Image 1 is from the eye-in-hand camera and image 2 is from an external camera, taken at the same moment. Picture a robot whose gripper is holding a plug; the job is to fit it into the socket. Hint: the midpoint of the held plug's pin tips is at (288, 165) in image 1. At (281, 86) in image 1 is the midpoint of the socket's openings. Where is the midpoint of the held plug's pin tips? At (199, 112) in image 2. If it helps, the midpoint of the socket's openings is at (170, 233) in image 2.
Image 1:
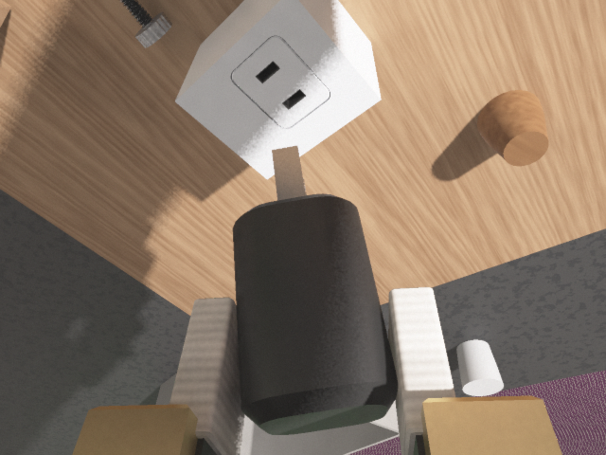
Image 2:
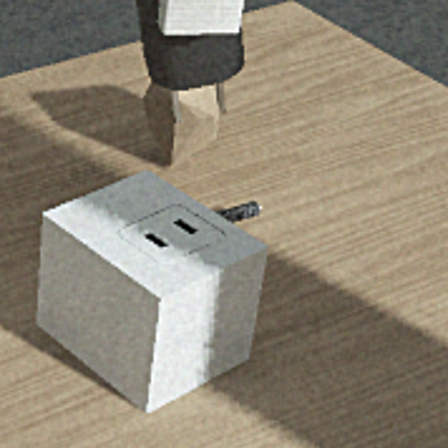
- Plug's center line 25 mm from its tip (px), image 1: (300, 251)
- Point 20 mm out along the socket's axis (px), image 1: (276, 119)
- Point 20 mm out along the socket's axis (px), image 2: (177, 179)
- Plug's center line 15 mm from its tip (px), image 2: (194, 71)
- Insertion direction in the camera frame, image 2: [0.00, 0.83, 0.56]
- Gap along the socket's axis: 46.3 mm
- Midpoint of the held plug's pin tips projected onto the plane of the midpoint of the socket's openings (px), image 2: (182, 243)
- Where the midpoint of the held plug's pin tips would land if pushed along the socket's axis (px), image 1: (296, 77)
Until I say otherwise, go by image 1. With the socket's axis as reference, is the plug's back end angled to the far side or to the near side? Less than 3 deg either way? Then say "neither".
Far side
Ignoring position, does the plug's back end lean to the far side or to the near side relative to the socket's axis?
Far side
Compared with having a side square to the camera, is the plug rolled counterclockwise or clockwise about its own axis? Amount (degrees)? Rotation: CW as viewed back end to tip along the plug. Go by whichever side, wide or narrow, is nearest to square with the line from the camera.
3 deg counterclockwise
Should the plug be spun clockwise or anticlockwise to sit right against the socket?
anticlockwise
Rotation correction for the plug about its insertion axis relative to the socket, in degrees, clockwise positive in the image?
-34
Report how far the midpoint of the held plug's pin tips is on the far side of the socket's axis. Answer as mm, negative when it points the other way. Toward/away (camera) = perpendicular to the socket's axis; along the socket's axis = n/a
-3.9
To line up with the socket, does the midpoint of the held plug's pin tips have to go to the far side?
Yes
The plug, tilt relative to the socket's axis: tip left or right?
Left
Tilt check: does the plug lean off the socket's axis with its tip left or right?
Left
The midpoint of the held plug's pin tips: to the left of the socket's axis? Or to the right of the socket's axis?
Right
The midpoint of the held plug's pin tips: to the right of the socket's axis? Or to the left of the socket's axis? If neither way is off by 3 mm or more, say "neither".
Right
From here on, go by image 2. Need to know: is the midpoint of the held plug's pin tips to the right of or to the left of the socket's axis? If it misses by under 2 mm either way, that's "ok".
Right
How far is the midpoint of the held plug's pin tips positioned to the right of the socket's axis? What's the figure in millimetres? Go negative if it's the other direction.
+3.8
